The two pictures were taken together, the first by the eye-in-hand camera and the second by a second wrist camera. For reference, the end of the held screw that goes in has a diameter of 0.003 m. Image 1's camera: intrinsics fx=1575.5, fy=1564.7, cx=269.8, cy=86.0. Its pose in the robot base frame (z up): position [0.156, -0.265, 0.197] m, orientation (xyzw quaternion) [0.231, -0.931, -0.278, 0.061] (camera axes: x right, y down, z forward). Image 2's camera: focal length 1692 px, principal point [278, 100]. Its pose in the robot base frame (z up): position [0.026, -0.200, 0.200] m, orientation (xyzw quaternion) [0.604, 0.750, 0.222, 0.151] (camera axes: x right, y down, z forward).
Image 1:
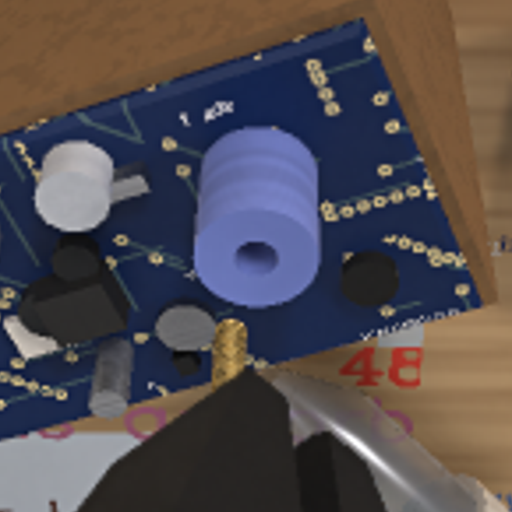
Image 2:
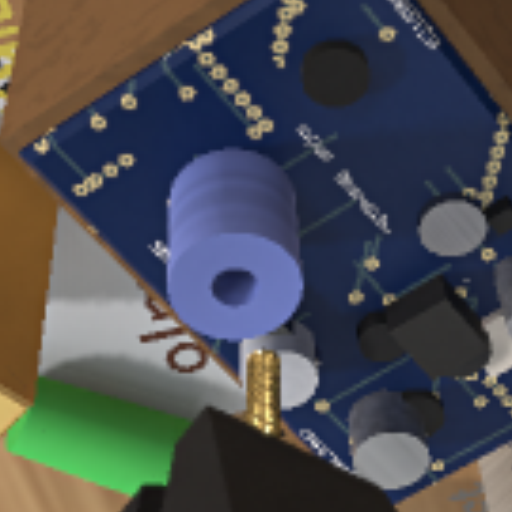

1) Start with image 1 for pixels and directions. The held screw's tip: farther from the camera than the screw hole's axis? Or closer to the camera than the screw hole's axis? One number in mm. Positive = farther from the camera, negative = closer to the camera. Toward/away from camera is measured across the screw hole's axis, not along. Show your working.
Image 1: tip at [230, 331], screw hole at [256, 258]
Image 2: tip at [264, 361], screw hole at [235, 287]
Let g be the gap along the axis, d the offset away from image 1's camera, and s the offset to the right in image 1
s ≈ -2.1 mm
In image 1 it looks 6.7 mm out along the axis: 0.63 g + 0.77 d + 0.01 s = 6.7
In image 2 it looks 2.3 mm across the axis (right is positive): 0.98 d - 0.2 s = 2.3
Solving: g = 8.3 mm, d = 1.9 mm
Answer: 1.9
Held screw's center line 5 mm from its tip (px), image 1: [229, 367]
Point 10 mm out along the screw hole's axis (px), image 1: [253, 329]
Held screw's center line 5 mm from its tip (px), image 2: [263, 400]
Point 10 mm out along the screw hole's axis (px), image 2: [237, 359]
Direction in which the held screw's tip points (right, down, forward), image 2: [0.00, -0.51, 0.86]
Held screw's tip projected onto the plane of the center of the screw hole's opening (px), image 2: [260, 301]
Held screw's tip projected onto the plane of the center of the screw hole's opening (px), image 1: [233, 273]

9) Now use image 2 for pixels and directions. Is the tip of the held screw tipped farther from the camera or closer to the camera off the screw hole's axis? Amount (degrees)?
0°
